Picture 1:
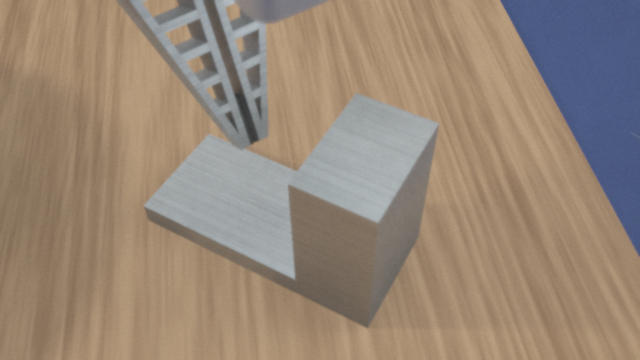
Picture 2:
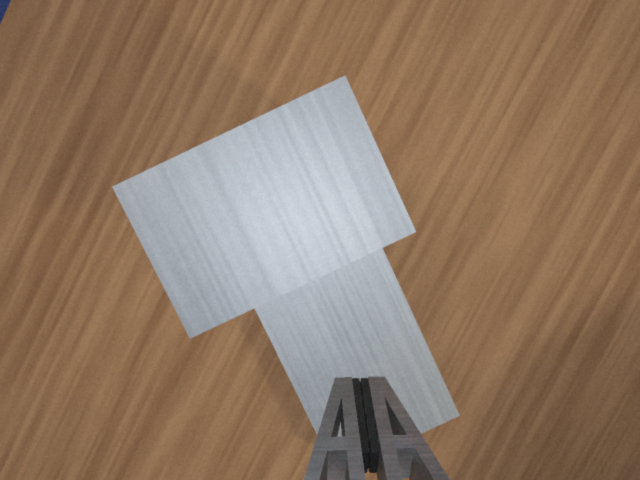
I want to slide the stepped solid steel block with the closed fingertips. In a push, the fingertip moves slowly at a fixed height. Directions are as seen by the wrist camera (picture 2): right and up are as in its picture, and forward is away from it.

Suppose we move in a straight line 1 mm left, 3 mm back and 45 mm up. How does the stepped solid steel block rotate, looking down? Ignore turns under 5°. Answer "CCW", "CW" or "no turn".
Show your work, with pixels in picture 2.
The push goes from (359, 388) to (356, 182).
In picture 2, it goes mostly up.
The center of mass is at (302, 252). Projected to the push's height, it's at (300, 262).
The push's line passes right of the center of mass.
Pushing up, right of the center of mass, turns it counterclockwise.
Answer: CCW

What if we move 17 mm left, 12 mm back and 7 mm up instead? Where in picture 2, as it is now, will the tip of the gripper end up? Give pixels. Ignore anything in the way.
(273, 374)

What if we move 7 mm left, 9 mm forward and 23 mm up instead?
(325, 280)
